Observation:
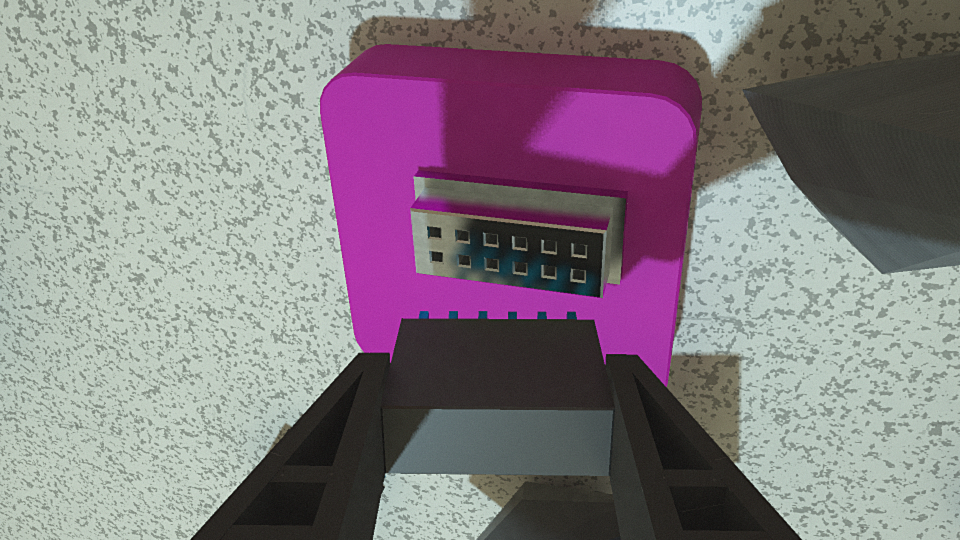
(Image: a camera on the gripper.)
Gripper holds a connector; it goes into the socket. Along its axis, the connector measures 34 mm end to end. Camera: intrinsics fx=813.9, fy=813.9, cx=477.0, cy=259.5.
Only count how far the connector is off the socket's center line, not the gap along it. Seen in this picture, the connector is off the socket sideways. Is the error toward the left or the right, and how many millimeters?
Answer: Toward the right, 4.0 mm

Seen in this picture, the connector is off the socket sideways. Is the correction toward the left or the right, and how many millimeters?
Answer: Toward the left, 4.0 mm

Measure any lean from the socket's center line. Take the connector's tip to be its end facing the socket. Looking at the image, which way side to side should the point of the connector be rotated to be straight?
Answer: Right

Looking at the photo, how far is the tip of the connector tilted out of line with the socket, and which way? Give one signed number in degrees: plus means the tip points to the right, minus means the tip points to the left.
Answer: -10°

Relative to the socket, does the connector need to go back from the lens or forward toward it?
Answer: Forward toward the lens, 11.2 mm.

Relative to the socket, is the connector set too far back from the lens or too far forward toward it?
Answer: Too far back from the lens, 11.2 mm.

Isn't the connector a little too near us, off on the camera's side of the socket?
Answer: No

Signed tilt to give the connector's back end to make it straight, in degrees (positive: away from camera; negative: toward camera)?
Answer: +15°

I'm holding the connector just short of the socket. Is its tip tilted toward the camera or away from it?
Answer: Away from the camera.
